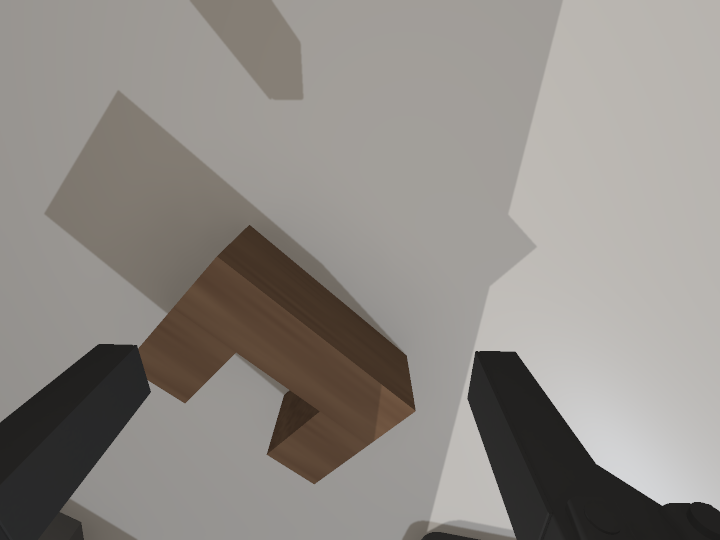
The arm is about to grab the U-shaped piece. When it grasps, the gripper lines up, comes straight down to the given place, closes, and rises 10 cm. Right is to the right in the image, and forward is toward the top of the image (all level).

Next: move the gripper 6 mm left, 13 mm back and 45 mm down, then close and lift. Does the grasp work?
No
